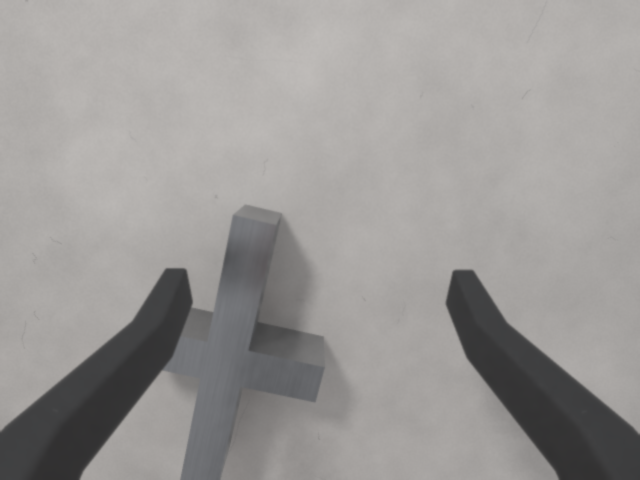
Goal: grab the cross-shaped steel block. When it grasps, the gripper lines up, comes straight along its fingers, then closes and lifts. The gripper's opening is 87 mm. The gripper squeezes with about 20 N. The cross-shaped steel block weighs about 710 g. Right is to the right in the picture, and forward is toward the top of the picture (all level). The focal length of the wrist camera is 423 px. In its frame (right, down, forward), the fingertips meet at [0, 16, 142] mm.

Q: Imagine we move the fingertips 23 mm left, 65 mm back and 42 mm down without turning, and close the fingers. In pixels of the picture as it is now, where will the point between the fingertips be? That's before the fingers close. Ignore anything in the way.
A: [269, 390]

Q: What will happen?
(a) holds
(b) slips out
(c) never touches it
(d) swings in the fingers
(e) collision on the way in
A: a
